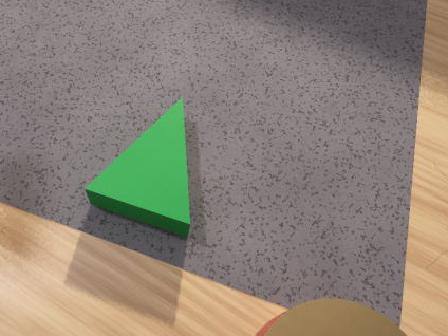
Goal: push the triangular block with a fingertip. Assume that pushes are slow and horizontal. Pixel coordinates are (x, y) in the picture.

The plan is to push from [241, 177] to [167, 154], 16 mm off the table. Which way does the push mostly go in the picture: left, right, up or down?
left

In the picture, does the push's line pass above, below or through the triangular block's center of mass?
Above it

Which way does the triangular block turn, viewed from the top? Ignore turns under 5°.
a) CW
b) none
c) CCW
c
